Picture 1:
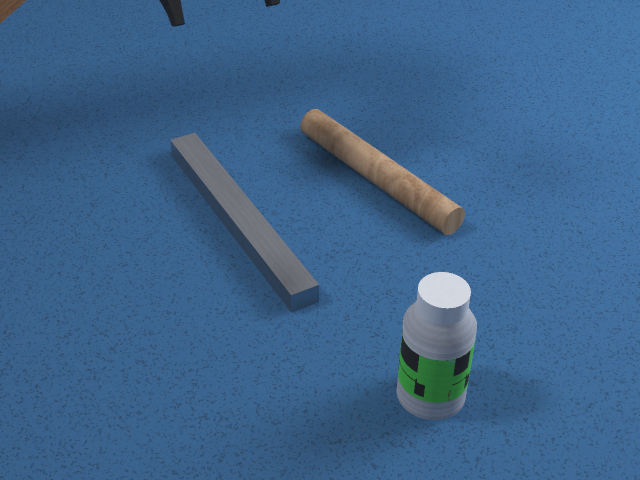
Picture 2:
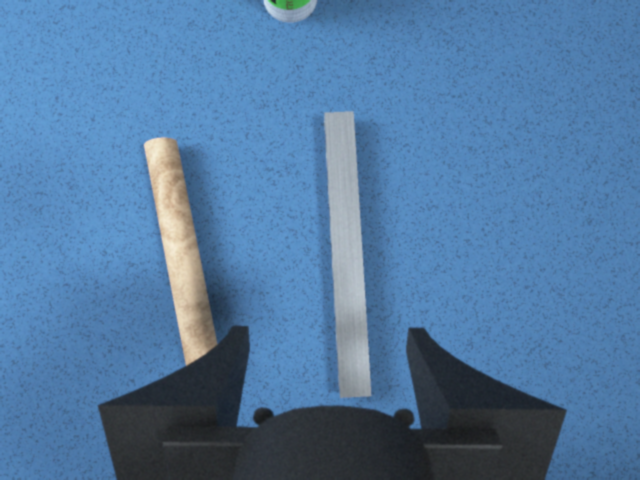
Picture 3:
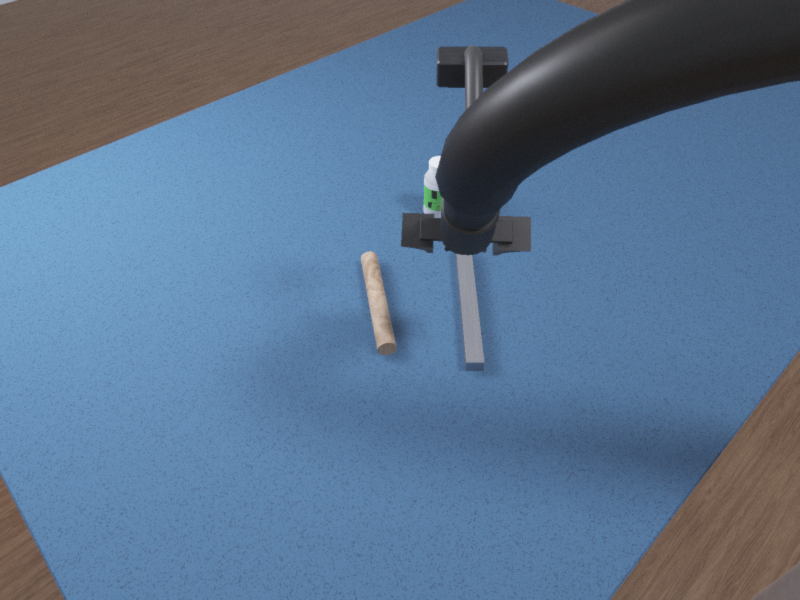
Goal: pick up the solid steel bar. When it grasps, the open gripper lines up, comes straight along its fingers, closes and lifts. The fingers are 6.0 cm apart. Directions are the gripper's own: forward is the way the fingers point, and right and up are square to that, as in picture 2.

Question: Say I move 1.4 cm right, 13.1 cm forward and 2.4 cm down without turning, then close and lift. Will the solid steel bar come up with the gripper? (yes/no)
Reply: yes
